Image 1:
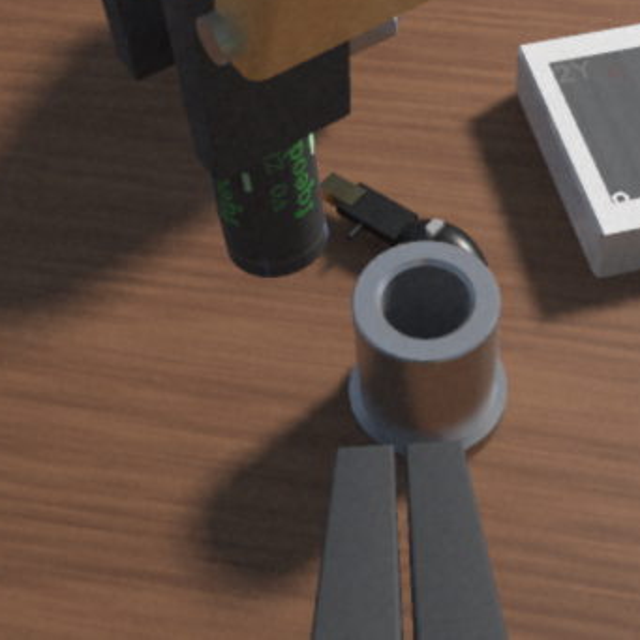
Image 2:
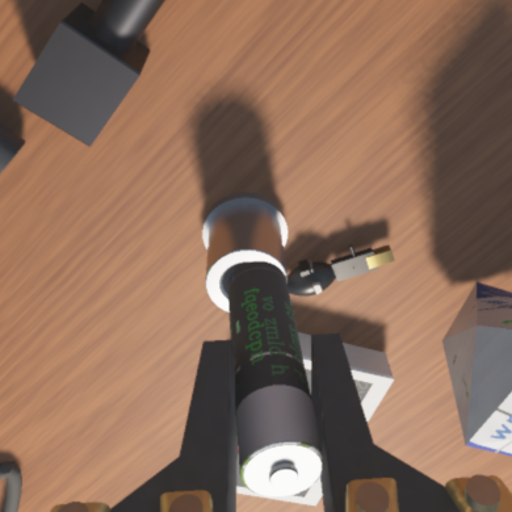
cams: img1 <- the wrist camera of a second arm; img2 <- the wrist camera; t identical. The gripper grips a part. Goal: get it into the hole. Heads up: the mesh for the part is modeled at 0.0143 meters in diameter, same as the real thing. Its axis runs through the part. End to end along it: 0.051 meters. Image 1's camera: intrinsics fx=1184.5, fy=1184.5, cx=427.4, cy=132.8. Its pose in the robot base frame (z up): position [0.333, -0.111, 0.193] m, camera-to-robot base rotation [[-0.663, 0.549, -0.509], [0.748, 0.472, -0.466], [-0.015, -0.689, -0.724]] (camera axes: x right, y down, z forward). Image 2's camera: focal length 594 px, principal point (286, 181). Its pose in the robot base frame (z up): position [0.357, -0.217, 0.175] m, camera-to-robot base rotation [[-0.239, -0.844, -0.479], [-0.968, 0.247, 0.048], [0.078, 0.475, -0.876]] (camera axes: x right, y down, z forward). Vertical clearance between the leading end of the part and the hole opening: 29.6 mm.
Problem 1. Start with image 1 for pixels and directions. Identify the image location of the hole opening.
(425, 298)
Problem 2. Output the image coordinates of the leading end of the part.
(277, 240)
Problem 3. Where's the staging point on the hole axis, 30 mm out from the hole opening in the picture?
(422, 178)
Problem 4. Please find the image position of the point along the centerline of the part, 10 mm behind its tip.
(267, 191)
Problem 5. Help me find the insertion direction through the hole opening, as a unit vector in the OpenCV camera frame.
[0.02, 0.69, 0.72]
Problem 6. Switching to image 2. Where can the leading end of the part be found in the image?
(256, 283)
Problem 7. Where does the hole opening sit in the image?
(246, 283)
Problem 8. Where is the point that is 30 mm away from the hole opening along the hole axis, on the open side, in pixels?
(249, 356)
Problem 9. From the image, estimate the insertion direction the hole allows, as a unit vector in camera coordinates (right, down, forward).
[-0.08, -0.48, 0.88]
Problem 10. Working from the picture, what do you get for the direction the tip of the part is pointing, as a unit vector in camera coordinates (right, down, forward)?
[-0.13, -0.47, 0.87]
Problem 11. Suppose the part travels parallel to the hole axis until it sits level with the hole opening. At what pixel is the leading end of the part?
(253, 218)
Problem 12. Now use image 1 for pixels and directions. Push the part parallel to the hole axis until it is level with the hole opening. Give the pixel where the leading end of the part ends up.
(297, 355)
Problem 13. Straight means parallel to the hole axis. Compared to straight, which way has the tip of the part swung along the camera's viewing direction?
Toward the camera
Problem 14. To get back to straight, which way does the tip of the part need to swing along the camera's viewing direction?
Away from the camera
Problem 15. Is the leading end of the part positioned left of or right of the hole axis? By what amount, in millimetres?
left, 21.6 mm
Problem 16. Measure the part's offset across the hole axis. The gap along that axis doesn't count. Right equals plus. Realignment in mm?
21.6 mm
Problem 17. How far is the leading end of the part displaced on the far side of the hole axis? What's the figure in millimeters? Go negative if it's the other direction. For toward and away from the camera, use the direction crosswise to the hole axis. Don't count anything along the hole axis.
-8.5
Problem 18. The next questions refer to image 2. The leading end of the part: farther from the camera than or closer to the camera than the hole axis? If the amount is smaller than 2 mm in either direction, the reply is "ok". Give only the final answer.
closer
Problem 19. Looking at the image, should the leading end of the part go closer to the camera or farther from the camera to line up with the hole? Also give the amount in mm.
farther, 23.1 mm
